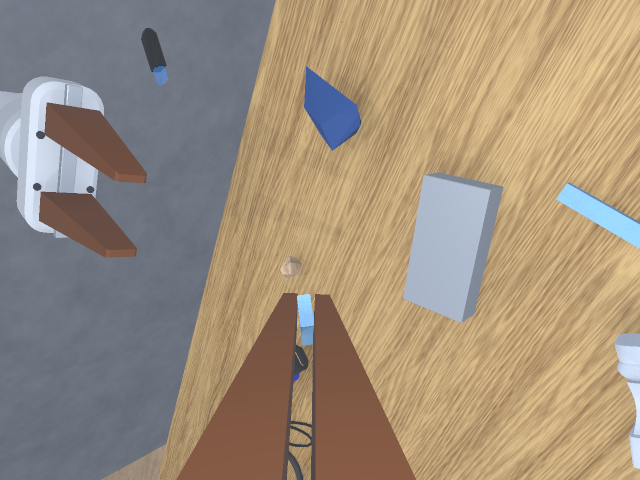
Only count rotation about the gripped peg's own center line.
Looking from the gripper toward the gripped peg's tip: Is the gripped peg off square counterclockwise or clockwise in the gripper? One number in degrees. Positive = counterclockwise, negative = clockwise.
9.9
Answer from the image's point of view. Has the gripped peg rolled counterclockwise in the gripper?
yes
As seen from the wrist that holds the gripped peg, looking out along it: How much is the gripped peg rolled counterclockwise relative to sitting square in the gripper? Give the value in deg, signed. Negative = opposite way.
9.9
